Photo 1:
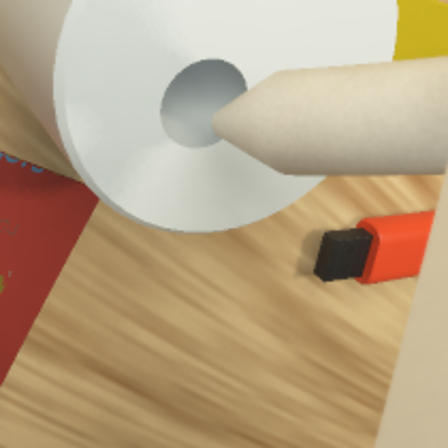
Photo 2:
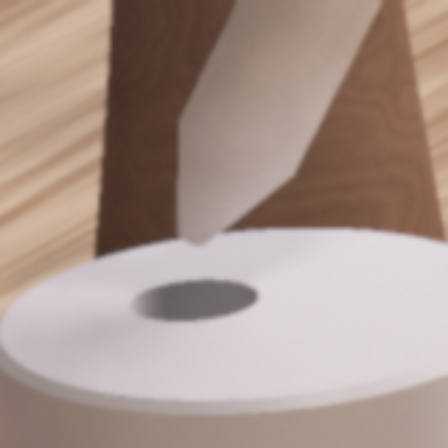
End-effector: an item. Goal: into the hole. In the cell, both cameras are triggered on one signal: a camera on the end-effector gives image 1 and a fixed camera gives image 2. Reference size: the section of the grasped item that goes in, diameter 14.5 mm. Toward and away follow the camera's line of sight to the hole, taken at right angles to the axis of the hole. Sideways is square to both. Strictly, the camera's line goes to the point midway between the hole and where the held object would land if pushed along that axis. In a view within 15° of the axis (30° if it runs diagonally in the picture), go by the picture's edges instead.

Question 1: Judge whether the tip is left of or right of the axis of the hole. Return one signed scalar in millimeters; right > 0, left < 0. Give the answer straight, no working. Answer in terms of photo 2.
0
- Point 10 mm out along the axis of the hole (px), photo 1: [238, 133]
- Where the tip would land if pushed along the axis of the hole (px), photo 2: [195, 295]
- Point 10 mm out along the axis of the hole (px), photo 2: [189, 217]

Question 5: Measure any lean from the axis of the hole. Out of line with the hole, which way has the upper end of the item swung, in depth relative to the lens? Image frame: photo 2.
Toward the lens

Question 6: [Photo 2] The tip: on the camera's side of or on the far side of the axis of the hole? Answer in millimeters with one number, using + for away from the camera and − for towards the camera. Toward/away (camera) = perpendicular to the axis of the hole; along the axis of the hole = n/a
+2

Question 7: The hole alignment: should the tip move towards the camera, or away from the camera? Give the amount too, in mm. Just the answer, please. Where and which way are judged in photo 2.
Towards, 2 mm
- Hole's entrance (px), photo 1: [205, 104]
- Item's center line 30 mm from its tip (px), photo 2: [300, 19]
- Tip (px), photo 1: [220, 123]
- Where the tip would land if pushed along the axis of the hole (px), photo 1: [196, 102]
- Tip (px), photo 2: [191, 236]
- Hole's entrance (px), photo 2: [194, 300]

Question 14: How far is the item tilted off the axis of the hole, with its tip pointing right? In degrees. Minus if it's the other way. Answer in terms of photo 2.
-27

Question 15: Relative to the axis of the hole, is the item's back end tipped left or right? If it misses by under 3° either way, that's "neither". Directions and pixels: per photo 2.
Right
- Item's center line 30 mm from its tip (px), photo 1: [392, 118]
